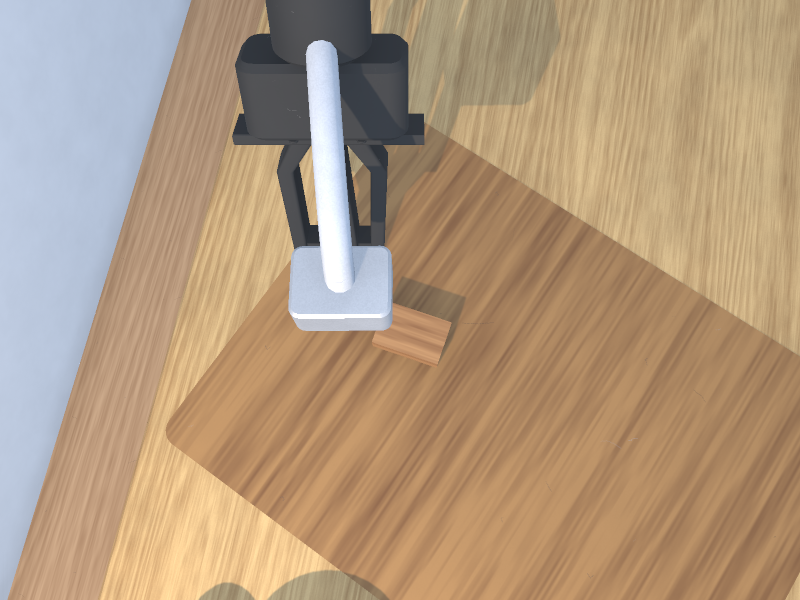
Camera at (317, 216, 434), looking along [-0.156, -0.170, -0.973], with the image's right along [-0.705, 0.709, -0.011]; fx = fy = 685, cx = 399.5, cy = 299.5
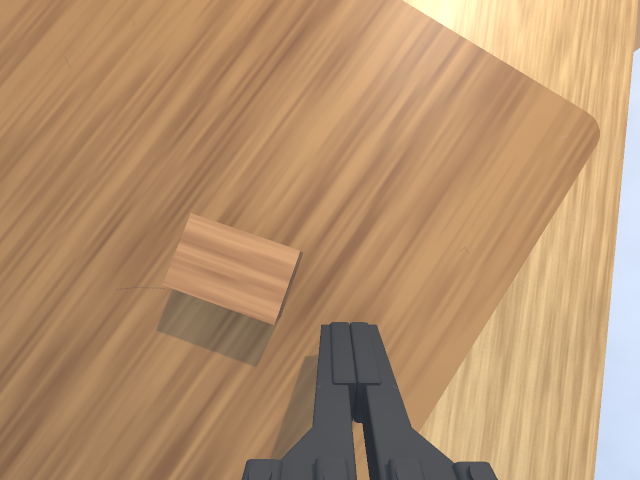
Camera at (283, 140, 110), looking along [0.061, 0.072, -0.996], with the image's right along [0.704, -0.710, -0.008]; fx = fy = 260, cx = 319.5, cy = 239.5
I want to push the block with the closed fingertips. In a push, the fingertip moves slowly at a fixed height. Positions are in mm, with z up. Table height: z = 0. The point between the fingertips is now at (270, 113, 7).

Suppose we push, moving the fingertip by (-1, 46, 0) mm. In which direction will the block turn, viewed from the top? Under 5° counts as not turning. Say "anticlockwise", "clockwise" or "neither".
anticlockwise

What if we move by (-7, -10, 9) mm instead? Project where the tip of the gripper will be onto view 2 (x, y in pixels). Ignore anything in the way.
(357, 386)
